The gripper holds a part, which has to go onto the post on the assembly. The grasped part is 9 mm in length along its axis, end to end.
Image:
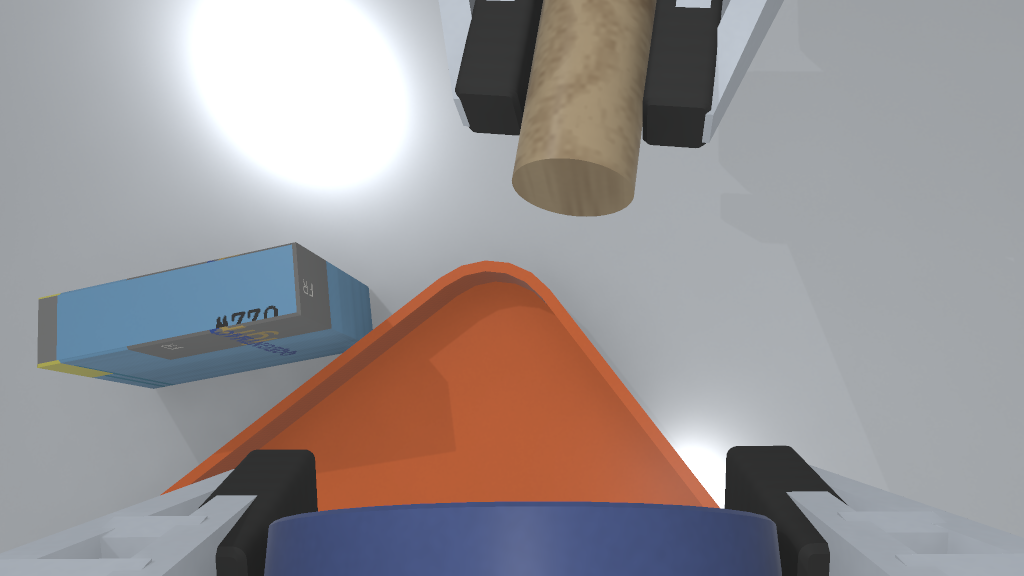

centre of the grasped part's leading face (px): (520, 527)
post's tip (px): (572, 189)
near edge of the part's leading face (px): (522, 500)
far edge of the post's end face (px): (568, 215)
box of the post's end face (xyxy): [511, 158, 633, 216]
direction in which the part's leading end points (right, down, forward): [0.00, -0.93, 0.36]
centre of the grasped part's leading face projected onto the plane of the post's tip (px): (573, 168)

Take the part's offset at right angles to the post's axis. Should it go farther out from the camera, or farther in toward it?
Farther out from the camera, 4.2 mm.

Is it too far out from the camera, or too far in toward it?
Too far in toward the camera, 4.2 mm.

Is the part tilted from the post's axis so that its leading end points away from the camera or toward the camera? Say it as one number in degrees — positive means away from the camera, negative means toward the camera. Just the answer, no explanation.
+1

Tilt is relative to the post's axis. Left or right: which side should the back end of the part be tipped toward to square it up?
Left

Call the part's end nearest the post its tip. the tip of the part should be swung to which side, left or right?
right
